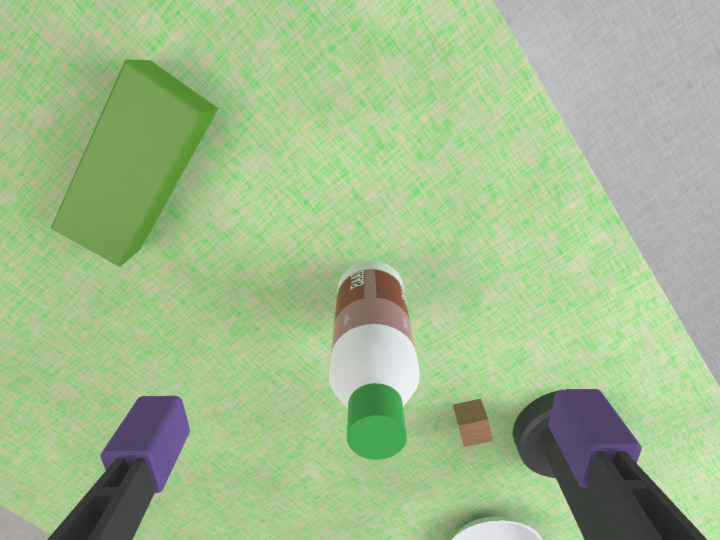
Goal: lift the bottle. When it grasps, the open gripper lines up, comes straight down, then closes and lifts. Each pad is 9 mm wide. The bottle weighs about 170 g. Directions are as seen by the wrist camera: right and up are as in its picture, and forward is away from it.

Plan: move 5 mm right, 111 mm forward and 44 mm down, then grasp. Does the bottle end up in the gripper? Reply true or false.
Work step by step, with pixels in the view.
Open fingertips: [288, 429] and [458, 426]
Their height above the table: 139 mm
Way in: clear.
The fingers overlap it by 8 mm from their tips.
Width at the pads: 27 mm
Once gripped, the pads press on it head-on.
Weight: about 170 g
Center of mass: [372, 336], 1 mm horizontally from the middle of where it's gripped
The pads can hold that.
Answer: true

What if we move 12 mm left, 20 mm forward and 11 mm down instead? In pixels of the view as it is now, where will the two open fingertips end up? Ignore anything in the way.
[171, 430] and [472, 425]

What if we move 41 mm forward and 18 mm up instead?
[238, 314] and [494, 309]
